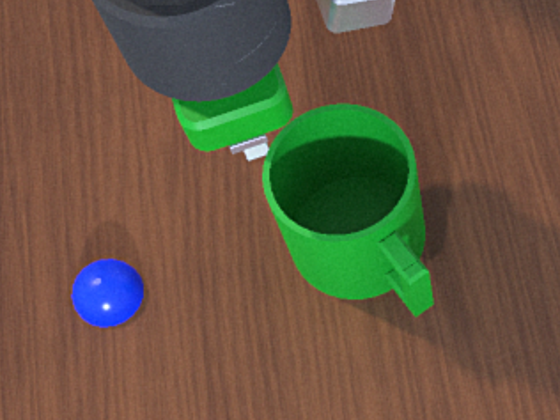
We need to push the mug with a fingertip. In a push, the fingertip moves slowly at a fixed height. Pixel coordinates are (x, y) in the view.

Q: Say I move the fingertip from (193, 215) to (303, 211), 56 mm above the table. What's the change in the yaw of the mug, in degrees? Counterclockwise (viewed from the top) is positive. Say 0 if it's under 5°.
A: 0
